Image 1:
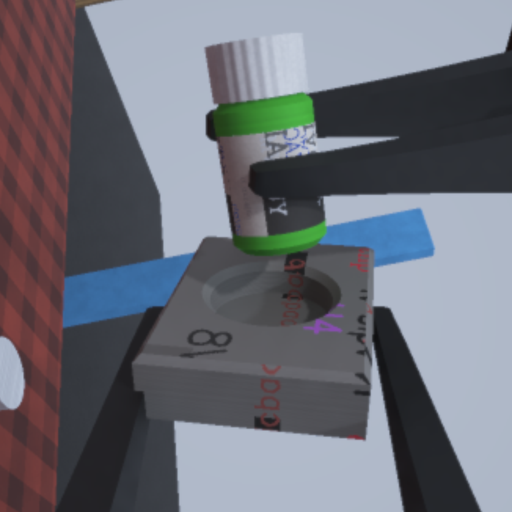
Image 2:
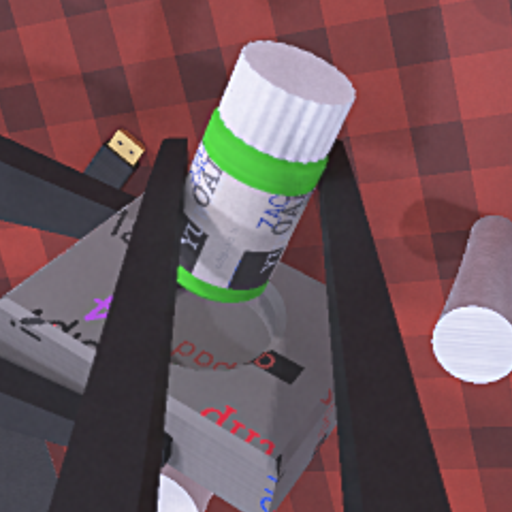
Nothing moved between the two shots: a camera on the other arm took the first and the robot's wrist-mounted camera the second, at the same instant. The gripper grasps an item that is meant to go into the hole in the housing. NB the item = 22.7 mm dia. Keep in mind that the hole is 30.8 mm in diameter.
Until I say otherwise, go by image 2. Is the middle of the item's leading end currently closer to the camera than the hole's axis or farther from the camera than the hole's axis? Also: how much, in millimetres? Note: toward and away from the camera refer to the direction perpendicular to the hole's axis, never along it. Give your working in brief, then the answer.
Image 2: leading end at [210, 270], hole at [204, 307]
Image 1: leading end at [280, 244], hole at [271, 291]
Let g be the gap along the axis, d the offset away from image 2's camera, and s the offset to the right in image 2
s ≈ -0.1 mm
In image 2 it looks 7.4 mm out along the axis: 0.73 g + 0.69 d = 7.4
In image 1 it looks 11.2 mm out along the axis: 0.89 g - 0.16 d + 0.44 s = 11.2
Solving: g = 12.2 mm, d = -2.2 mm
Final answer: Closer, 2.2 mm

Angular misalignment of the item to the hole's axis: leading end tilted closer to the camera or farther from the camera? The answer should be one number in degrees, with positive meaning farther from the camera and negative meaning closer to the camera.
-5
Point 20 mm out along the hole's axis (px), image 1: [272, 215]
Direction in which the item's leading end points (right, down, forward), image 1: [0.14, 0.93, 0.33]
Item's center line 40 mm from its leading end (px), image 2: [286, 102]
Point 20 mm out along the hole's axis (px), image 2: [216, 233]
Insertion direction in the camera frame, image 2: [-0.16, 0.82, 0.55]
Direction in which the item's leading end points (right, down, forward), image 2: [-0.36, 0.81, 0.45]
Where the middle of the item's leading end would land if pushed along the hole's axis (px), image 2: [203, 315]
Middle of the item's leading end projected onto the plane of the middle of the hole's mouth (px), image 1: [279, 289]
